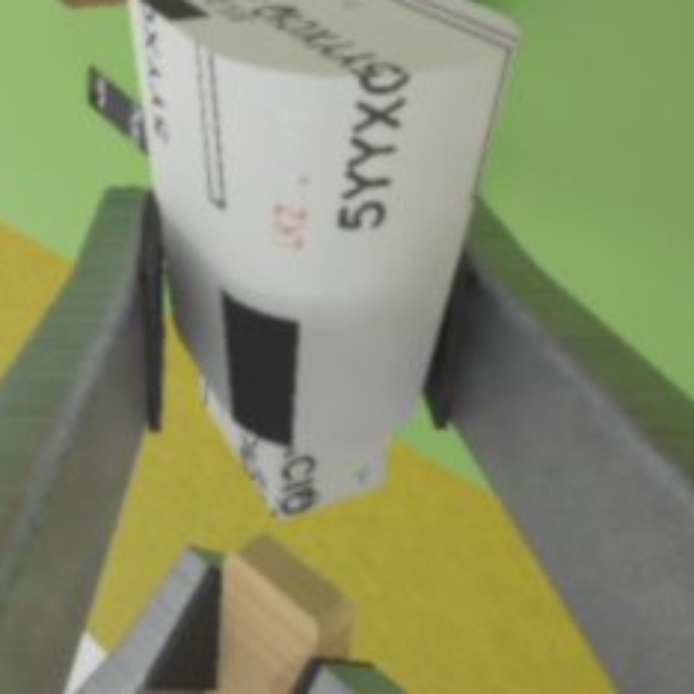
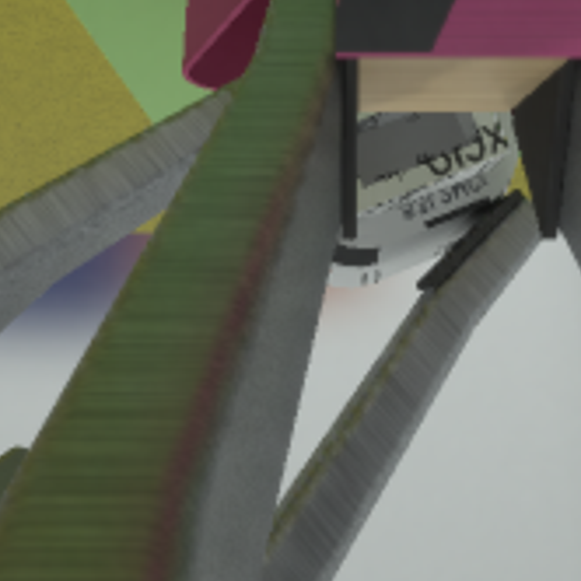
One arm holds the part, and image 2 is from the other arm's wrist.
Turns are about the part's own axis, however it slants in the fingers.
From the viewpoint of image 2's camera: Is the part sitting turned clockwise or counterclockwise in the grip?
Clockwise
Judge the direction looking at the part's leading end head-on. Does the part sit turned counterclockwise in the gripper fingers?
No
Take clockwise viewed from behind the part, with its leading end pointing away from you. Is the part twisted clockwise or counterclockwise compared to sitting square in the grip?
Counterclockwise
